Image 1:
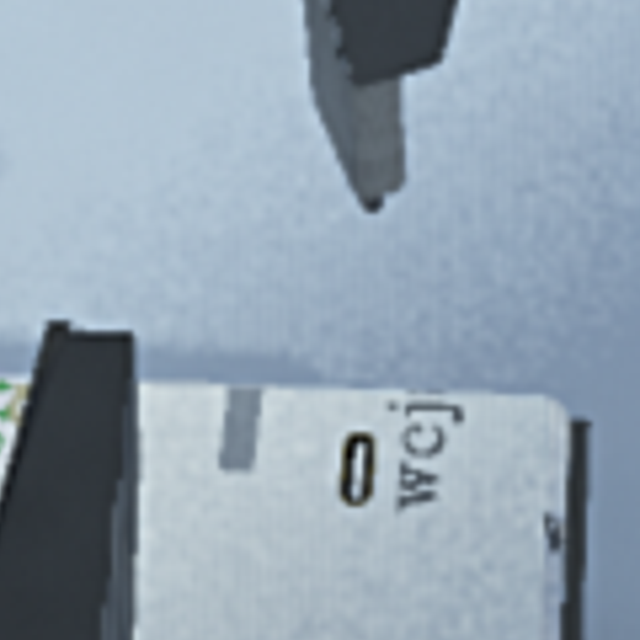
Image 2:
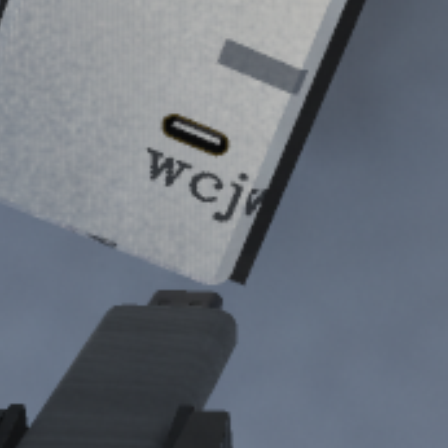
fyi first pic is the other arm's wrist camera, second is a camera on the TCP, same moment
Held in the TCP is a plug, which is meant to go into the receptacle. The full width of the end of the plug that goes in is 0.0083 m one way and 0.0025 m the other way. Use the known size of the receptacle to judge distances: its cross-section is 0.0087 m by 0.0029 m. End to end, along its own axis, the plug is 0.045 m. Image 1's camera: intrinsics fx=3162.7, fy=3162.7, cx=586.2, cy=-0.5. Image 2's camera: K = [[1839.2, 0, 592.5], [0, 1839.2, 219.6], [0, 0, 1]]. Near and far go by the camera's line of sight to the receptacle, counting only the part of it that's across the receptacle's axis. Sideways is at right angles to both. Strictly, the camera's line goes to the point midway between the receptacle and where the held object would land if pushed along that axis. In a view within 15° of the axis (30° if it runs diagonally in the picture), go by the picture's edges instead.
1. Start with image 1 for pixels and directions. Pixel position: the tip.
(362, 181)
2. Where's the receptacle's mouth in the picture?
(357, 468)
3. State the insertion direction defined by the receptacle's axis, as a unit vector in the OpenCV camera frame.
[-0.02, 0.66, 0.75]
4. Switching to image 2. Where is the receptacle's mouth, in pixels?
(195, 134)
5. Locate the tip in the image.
(188, 299)
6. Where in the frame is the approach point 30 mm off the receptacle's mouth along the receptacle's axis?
(144, 232)
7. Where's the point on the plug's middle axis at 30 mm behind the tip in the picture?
(111, 430)
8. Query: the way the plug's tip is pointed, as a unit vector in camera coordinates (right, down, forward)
[0.06, -0.40, 0.91]
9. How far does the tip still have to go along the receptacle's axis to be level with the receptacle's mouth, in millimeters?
38.9 mm
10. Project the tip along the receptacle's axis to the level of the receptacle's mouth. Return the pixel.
(248, 165)
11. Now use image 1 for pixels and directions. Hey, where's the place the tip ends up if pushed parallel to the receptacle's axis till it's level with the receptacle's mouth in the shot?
(374, 406)
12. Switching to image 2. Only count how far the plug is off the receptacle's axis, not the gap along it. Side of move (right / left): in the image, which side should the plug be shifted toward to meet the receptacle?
Left
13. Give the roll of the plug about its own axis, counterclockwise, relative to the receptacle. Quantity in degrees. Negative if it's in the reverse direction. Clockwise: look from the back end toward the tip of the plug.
23.9
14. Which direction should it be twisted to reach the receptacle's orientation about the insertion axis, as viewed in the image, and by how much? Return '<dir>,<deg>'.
clockwise,23.9
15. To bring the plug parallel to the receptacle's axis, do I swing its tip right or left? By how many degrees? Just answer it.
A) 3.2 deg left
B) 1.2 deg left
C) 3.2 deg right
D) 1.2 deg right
A
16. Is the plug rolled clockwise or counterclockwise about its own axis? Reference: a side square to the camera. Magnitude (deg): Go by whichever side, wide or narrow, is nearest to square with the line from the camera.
Counterclockwise, 30.6 deg
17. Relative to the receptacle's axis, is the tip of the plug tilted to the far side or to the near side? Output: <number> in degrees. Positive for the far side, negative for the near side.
0.1
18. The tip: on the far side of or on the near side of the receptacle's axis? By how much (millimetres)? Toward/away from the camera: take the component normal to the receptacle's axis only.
Far side, 0.7 mm
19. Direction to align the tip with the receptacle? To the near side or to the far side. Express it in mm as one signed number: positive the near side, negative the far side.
0.7
